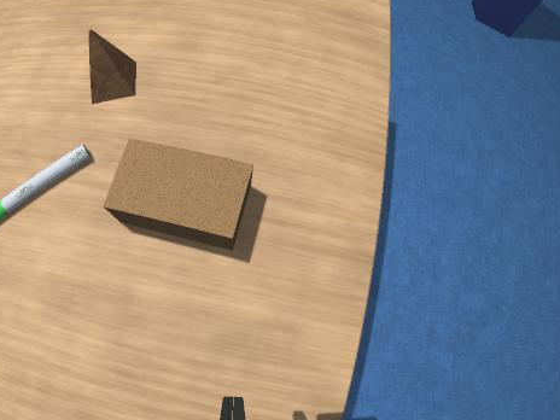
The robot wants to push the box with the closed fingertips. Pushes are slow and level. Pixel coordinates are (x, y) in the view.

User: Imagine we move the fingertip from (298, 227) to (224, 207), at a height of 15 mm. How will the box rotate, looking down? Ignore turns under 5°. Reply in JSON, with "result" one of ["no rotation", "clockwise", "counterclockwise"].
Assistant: {"result": "no rotation"}
